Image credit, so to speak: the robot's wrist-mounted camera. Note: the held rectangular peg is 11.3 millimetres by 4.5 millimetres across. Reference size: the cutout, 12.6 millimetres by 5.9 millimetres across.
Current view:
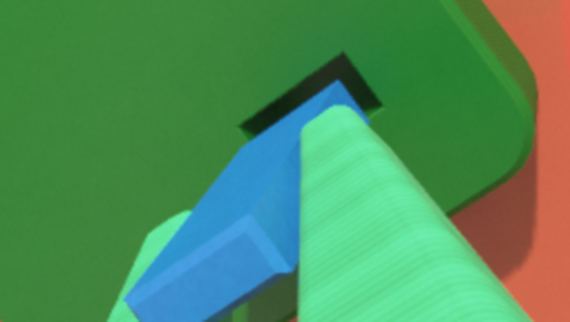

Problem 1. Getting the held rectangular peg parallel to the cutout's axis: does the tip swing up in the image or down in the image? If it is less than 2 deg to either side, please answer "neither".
neither
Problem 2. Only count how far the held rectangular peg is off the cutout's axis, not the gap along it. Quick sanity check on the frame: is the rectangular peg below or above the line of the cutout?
Below
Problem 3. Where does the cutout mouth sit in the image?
(309, 117)
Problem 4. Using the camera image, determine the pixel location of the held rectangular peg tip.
(306, 132)
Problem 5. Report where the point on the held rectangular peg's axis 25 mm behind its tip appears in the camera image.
(223, 258)
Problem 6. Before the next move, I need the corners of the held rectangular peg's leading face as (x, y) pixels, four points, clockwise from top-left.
(254, 146), (338, 87), (360, 117), (275, 176)
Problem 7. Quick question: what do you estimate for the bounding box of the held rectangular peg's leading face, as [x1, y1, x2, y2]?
[254, 87, 360, 176]
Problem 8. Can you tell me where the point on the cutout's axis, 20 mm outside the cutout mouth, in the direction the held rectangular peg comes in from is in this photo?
(248, 207)
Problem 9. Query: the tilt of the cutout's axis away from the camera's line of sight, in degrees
23.3 deg
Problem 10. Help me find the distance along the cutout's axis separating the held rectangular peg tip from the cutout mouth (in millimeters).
2.1 mm
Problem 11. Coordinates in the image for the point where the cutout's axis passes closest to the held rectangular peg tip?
(303, 125)
